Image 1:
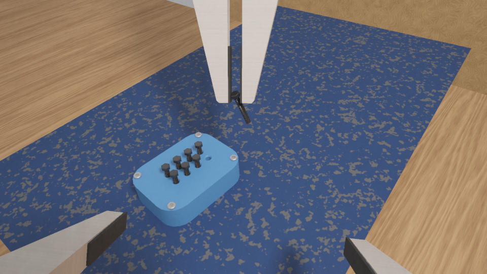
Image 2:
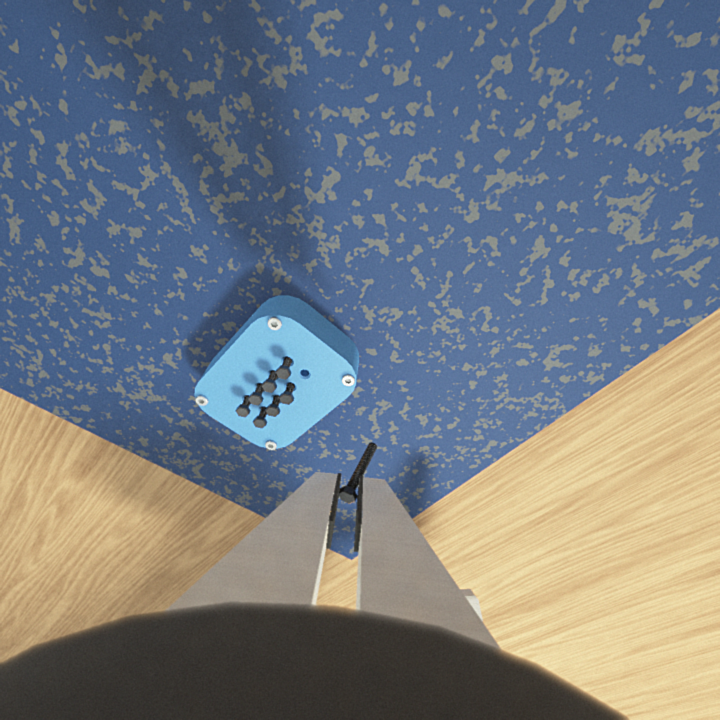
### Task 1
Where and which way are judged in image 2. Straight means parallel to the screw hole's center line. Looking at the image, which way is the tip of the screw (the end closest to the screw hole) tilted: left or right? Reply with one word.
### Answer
right
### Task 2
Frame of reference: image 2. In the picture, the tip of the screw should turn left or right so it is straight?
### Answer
left
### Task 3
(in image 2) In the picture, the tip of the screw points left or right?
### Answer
right
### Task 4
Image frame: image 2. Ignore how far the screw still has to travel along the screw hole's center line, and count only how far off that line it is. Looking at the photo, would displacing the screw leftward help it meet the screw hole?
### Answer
Yes
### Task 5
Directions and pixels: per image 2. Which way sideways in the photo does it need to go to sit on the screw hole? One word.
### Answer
left
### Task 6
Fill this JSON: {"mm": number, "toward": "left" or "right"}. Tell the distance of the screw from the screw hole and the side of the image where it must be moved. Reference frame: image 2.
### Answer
{"mm": 26.6, "toward": "left"}
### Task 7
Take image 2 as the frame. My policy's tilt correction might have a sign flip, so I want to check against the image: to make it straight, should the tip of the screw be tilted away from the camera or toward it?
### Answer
The tip should be tilted away from the camera.
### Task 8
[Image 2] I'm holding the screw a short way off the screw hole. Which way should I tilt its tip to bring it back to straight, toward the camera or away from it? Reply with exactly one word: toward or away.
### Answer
away
